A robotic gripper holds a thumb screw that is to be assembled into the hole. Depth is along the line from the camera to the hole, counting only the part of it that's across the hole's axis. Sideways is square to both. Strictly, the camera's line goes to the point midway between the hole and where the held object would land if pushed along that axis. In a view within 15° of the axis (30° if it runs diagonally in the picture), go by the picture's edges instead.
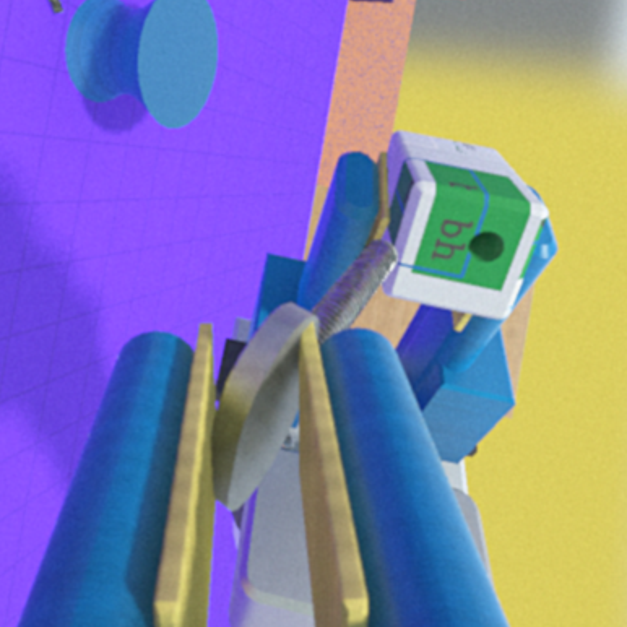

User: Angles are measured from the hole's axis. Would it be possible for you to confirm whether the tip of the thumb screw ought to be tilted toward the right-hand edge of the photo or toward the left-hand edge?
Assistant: It ought to be tilted toward the left-hand edge.
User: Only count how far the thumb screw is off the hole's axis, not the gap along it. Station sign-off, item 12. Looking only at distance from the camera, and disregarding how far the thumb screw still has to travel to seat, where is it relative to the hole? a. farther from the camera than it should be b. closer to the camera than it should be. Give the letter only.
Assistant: b
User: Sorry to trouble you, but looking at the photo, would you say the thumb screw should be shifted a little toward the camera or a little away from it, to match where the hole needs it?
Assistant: away
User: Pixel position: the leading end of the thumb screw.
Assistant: (382, 253)
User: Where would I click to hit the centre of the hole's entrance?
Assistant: (486, 247)
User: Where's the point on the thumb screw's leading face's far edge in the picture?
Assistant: (387, 267)
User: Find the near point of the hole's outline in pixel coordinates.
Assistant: (480, 232)
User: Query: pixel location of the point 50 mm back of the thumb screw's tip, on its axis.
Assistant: (226, 452)
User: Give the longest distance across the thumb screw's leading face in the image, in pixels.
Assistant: 33 px
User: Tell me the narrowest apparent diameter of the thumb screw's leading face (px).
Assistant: 26 px
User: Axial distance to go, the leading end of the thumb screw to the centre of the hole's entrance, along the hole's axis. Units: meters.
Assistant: 0.0069 m
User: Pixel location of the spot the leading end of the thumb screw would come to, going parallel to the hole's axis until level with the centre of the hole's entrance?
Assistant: (378, 234)
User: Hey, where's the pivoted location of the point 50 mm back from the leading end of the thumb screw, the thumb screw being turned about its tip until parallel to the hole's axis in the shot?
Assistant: (440, 510)
